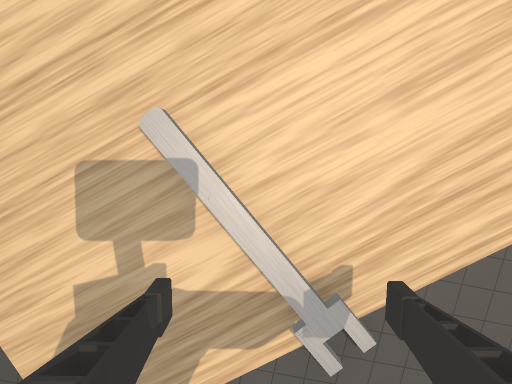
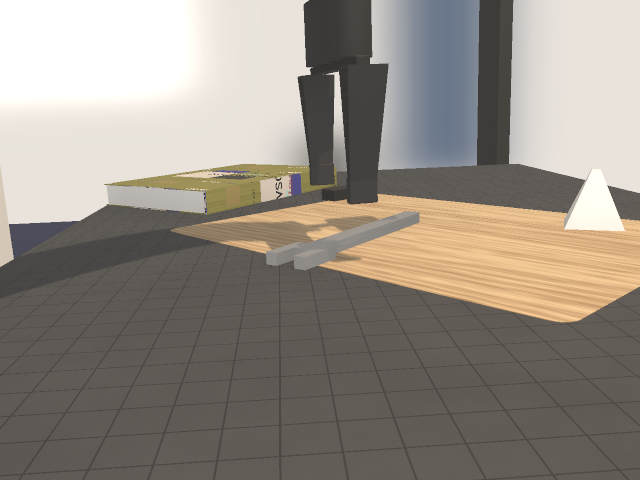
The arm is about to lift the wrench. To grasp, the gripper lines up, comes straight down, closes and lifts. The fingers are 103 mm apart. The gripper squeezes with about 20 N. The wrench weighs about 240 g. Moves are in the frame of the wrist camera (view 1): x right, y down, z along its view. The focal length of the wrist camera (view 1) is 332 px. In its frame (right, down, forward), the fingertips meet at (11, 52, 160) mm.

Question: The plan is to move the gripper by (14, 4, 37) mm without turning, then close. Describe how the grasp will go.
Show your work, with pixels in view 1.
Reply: Open fingertips: (211, 284) and (384, 286)
Their height above the table: 6 mm
Way in: clear.
The fingers overlap it by 4 mm from their tips.
Width at the pads: 46 mm
Once gripped, the pads press on it head-on.
Weight: about 240 g
Center of mass: (264, 251), 27 mm horizontally from the middle of where it's gripped
The pads can hold that.
Answer: It's held firmly, and lifts cleanly.
